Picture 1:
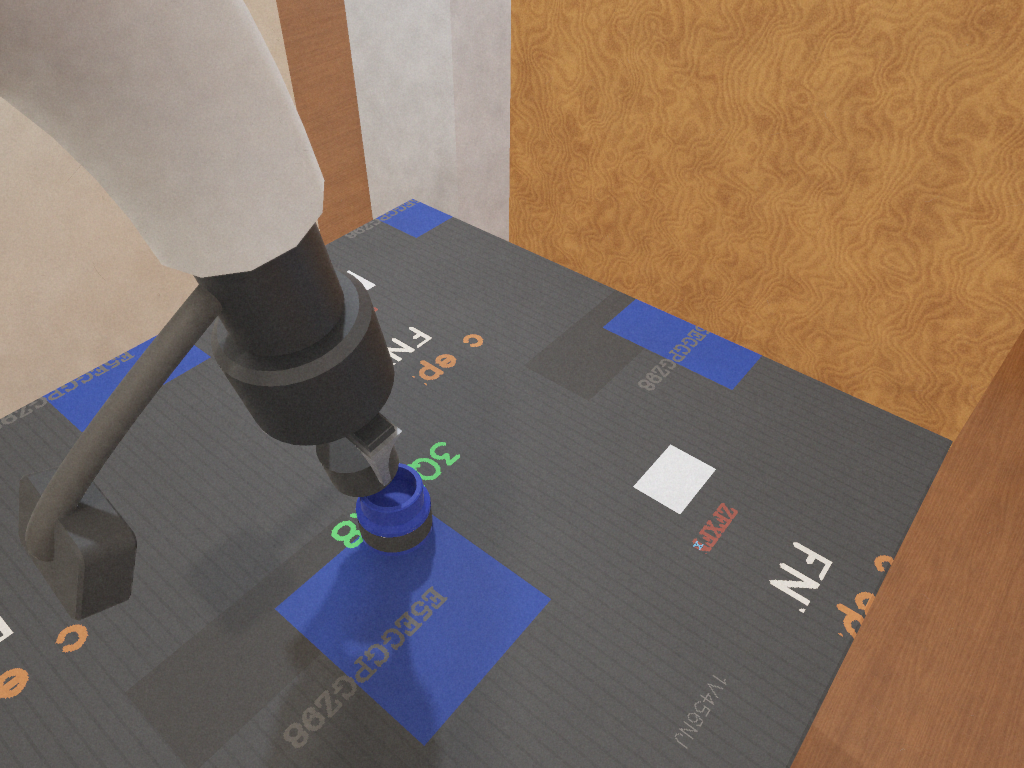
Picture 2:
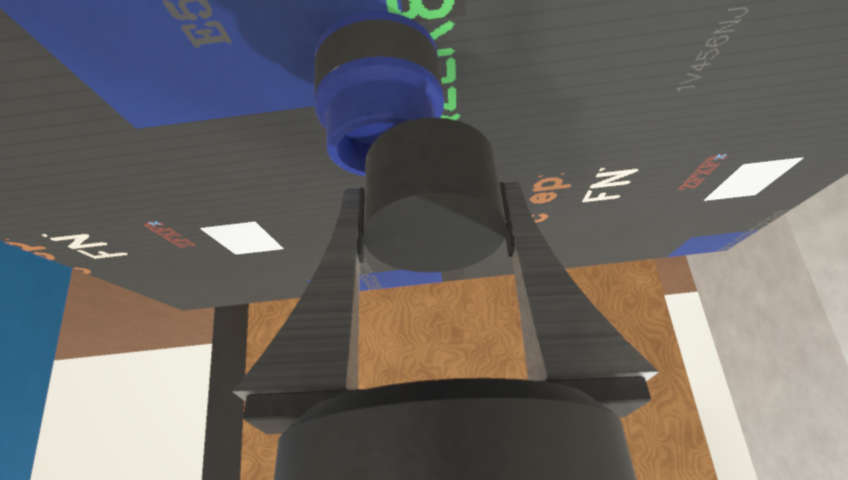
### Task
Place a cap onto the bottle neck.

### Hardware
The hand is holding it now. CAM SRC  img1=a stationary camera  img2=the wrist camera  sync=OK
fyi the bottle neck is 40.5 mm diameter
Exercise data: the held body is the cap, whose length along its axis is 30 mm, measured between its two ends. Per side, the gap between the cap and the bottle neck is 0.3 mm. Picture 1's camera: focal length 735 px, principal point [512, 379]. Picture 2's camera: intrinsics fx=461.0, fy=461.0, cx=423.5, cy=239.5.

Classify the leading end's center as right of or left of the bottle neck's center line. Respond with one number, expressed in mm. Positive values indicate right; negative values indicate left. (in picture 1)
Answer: -13.8
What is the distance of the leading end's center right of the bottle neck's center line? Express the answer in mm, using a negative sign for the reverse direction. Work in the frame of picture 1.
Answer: -13.8
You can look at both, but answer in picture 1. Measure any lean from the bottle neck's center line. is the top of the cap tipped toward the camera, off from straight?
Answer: yes
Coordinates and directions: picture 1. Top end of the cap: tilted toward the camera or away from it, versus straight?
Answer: Toward
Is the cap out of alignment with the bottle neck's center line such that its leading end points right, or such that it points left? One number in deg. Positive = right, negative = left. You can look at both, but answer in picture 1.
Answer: 8
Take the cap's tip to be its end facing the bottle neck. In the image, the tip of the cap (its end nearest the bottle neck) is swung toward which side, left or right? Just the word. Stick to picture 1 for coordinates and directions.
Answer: right
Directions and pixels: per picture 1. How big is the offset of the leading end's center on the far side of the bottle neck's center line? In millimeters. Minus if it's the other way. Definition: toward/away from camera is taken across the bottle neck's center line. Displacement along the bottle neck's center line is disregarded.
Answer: 10.3
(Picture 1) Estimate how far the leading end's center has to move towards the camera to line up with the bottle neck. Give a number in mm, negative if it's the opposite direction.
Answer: 10.3
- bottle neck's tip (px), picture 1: [390, 486]
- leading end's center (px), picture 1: [364, 466]
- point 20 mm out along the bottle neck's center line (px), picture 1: [387, 465]
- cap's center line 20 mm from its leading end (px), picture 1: [356, 449]
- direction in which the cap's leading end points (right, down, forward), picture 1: [0.09, 0.60, 0.79]
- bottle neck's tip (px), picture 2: [383, 150]
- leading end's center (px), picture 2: [430, 165]
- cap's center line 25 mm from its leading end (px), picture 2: [434, 225]
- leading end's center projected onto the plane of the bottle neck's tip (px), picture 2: [427, 137]
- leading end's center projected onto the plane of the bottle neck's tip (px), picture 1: [366, 478]
